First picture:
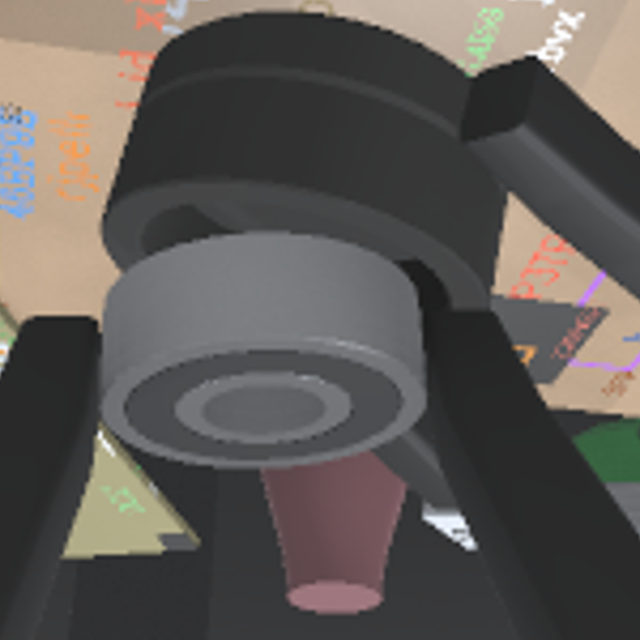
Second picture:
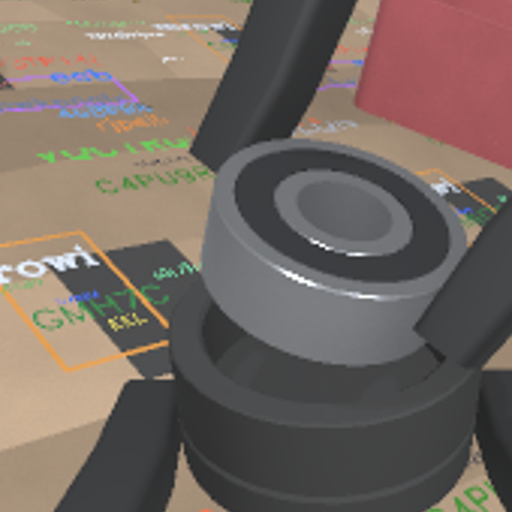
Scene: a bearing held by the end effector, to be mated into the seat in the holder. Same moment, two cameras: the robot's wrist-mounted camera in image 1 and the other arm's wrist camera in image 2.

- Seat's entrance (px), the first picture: (291, 282)
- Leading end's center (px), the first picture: (261, 314)
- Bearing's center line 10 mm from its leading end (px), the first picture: (263, 389)
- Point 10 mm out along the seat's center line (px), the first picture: (273, 356)
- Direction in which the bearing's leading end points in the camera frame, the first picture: [-0.04, -0.86, 0.50]
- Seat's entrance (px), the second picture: (328, 319)
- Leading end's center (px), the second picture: (323, 277)
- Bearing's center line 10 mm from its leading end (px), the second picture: (340, 225)
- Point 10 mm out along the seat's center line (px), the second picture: (327, 264)
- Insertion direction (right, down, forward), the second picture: [-0.02, 0.79, 0.62]
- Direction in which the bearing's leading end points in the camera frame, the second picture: [-0.27, 0.70, 0.66]
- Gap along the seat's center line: 5.7 mm
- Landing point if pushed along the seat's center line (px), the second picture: (324, 308)
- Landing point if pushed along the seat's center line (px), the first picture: (271, 272)
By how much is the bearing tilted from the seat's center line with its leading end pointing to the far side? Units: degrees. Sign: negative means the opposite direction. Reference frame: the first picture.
+7
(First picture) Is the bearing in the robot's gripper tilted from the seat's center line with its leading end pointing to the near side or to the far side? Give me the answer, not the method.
Far side
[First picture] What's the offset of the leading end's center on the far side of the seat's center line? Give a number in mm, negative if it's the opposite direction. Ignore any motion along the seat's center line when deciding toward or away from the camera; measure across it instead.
-1.7
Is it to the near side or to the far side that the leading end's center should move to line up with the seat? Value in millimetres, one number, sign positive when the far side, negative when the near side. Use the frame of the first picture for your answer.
+1.7
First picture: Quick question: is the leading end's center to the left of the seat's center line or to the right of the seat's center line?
Left
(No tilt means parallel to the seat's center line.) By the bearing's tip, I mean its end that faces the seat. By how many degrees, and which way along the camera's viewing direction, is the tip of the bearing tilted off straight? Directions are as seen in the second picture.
6° away from the camera
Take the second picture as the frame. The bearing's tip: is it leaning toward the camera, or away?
away
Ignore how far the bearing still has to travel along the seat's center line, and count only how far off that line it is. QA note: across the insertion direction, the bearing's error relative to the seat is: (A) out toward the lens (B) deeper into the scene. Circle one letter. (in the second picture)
B
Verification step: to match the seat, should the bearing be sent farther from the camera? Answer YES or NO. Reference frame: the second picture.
NO
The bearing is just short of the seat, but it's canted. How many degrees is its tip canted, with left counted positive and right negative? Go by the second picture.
+14°
